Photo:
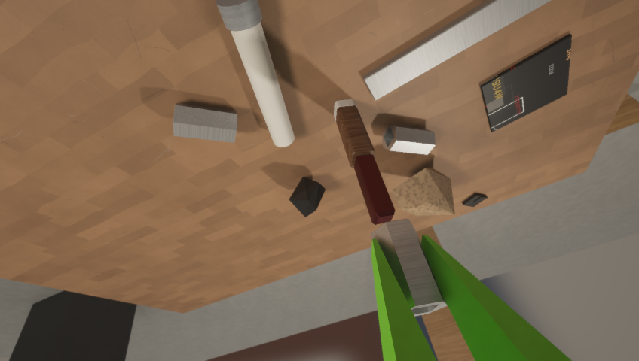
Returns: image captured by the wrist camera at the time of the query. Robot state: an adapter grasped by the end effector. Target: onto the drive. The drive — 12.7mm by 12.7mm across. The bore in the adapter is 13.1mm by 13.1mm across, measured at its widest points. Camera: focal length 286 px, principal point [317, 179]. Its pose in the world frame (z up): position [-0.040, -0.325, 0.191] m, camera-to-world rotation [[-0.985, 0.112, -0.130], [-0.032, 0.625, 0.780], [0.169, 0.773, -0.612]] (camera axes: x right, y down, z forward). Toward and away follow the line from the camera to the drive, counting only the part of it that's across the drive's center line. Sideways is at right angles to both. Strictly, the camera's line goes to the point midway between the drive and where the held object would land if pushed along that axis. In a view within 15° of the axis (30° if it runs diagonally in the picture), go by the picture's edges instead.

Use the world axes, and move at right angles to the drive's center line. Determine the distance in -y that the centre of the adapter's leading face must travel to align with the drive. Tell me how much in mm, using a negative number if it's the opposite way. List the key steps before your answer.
Move right ≈ -2.1 mm, along [-0.93, -0.38, 0.00]
Move away from the camera ≈ 8.7 mm, along [-0.38, 0.93, 0.00]
y: -2.1 × -0.38 + 8.7 × 0.93 = 8.9 mm
Answer: -8.9
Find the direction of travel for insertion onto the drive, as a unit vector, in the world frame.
[0.00, 0.00, -1.00]
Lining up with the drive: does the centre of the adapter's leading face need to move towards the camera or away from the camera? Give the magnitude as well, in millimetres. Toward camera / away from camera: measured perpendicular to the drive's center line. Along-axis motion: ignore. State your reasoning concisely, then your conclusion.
Leading end at [392, 230], drive at [384, 219]
Gap along the axis ≈ 11.9 mm
Pushed straight on, it lands at [385, 212]
Its miss has a component of 6.8 px towards the camera
Scale that way ≈ 0.78 px/mm
Offset = 6.8 / 0.78 = 8.7 mm
Answer: Away, 8.7 mm
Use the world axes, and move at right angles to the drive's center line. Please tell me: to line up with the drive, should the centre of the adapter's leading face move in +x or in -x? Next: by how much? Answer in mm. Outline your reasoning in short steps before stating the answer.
Move right ≈ -2.1 mm, along [-0.93, -0.38, 0.00]
Move away from the camera ≈ 8.7 mm, along [-0.38, 0.93, 0.00]
x: -2.1 × -0.93 + 8.7 × -0.38 = -1.4 mm
Answer: -x, 1.4 mm
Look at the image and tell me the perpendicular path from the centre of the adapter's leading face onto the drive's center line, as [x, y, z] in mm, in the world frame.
[-1.3, 8.9, 0.0]
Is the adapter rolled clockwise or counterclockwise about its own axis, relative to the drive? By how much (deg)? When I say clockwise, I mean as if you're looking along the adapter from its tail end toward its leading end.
0 degrees
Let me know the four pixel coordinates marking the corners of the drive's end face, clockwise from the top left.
[377, 216], [394, 214], [390, 222], [374, 225]
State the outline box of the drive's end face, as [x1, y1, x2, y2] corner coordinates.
[374, 214, 394, 225]
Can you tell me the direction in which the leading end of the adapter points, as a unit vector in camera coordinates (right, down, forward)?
[-0.17, -0.77, 0.61]
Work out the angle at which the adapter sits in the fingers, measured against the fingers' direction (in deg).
28 degrees
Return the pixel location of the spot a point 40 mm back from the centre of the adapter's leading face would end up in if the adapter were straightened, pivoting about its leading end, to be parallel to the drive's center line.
[419, 304]
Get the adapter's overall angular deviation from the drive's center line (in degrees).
0 degrees
